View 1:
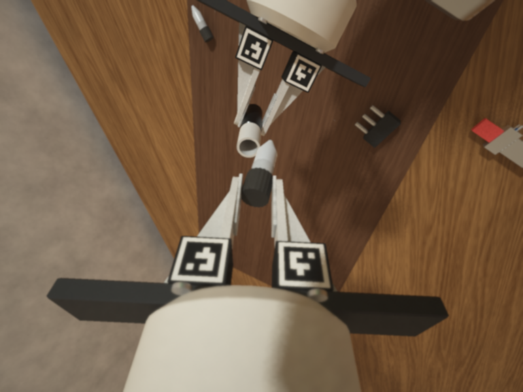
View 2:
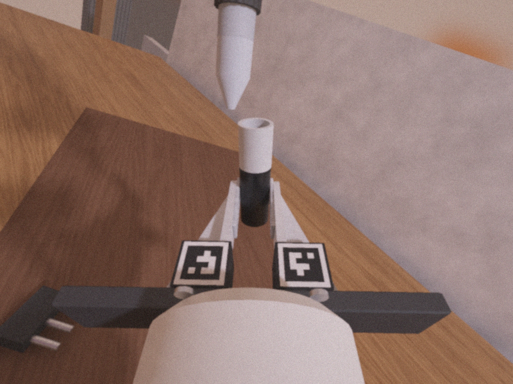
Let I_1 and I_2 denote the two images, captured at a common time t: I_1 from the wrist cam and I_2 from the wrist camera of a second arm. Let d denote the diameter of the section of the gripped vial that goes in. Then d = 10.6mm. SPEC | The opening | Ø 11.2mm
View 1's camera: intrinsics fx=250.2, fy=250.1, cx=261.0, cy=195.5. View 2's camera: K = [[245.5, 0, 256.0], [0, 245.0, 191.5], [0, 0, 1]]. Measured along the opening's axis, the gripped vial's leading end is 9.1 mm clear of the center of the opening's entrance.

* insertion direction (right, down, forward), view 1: [0.03, -0.68, 0.74]
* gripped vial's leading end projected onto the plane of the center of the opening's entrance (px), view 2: [231, 135]
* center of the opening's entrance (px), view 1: [248, 147]
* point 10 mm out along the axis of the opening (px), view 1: [247, 157]
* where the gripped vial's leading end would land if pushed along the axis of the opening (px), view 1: [270, 133]
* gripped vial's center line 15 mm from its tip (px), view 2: [234, 56]
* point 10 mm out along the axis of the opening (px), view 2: [256, 96]
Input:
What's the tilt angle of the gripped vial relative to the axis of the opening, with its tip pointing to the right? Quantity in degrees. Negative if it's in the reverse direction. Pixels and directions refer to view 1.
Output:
9
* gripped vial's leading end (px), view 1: [270, 142]
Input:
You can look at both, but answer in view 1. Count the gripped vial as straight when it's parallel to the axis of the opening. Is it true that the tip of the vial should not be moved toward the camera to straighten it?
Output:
Yes
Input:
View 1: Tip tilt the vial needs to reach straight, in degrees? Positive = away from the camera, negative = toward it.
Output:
+9°
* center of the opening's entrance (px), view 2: [255, 123]
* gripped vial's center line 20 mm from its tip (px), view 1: [263, 167]
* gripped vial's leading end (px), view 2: [230, 108]
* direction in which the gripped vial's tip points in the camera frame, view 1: [0.20, -0.76, 0.61]
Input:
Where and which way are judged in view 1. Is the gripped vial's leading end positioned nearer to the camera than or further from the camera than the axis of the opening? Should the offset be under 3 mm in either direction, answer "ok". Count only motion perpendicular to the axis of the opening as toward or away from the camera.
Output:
nearer
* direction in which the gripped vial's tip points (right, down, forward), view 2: [-0.11, 0.92, 0.37]
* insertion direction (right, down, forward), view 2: [-0.01, 0.83, 0.56]
